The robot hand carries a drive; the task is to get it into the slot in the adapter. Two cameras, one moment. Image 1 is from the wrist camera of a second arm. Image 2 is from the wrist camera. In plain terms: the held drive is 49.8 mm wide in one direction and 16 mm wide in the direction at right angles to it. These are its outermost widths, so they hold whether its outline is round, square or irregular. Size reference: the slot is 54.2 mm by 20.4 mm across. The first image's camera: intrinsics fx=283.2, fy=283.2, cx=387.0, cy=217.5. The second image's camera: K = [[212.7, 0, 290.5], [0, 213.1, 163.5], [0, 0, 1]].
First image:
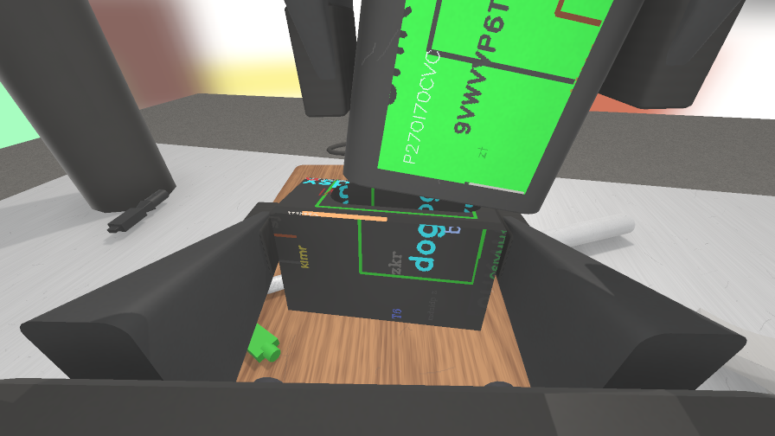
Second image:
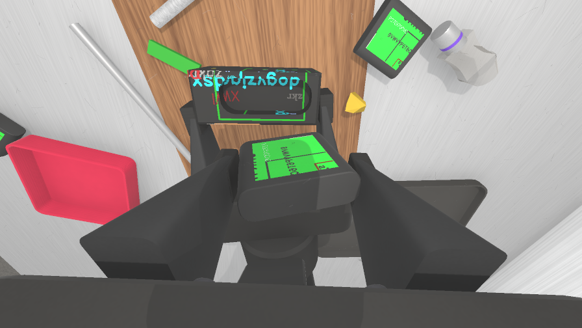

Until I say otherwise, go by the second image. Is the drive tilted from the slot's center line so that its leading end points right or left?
left
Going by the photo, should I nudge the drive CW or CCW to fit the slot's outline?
Nudge it 5.8° CW.
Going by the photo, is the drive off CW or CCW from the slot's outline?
It's off 5.8° CCW.
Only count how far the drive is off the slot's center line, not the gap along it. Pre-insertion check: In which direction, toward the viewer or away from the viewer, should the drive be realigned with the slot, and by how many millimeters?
Toward the viewer, 25.4 mm
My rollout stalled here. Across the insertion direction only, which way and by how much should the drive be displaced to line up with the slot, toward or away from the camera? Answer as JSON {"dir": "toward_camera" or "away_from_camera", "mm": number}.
{"dir": "toward_camera", "mm": 25.4}
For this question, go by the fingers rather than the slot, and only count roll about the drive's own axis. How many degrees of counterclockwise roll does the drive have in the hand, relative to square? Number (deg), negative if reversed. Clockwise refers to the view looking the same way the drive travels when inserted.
5.8
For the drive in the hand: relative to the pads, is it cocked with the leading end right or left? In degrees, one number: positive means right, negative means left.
-12.5
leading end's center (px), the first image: [441, 187]
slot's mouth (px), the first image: [405, 196]
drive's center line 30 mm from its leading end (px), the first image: [480, 54]
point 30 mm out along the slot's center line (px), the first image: [410, 108]
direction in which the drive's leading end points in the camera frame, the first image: [-0.18, 0.86, 0.48]
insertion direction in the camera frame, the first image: [-0.03, 0.88, 0.47]
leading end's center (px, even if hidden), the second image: [282, 149]
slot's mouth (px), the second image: [265, 97]
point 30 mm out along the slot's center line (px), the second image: [261, 109]
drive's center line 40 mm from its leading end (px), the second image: [297, 186]
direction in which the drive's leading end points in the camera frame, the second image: [-0.19, -0.46, 0.87]
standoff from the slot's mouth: 14.6 mm
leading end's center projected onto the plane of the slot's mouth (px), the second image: [282, 139]
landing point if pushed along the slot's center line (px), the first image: [435, 236]
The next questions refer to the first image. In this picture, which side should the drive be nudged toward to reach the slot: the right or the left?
It should be nudged toward the left.
